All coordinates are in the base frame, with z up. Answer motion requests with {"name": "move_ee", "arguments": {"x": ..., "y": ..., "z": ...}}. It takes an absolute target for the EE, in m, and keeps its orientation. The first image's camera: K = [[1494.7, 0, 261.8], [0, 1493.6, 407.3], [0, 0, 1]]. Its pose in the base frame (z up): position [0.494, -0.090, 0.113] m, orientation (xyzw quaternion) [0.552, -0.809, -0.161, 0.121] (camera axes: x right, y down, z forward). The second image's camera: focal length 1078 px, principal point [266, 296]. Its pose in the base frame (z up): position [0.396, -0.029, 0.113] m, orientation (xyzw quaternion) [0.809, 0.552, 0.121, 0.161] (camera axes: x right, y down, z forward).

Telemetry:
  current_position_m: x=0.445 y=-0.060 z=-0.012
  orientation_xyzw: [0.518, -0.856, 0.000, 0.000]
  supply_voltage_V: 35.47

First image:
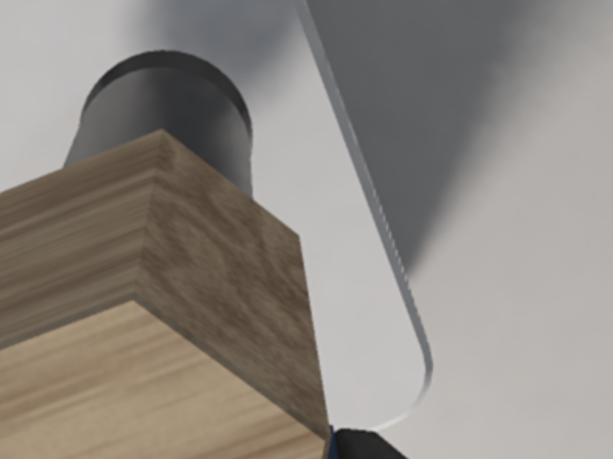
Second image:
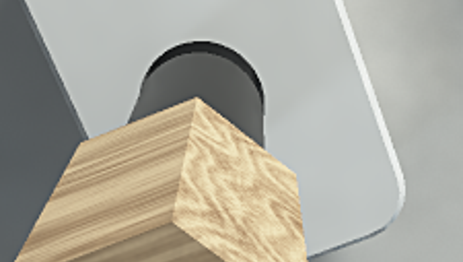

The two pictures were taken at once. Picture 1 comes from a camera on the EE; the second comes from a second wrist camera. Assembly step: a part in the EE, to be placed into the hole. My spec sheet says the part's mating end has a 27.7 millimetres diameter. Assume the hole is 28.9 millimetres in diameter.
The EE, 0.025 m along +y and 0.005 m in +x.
{"name": "move_ee", "arguments": {"x": 0.450, "y": -0.035, "z": -0.012}}
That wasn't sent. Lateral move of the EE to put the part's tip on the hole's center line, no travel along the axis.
{"name": "move_ee", "arguments": {"x": 0.445, "y": -0.060, "z": -0.012}}
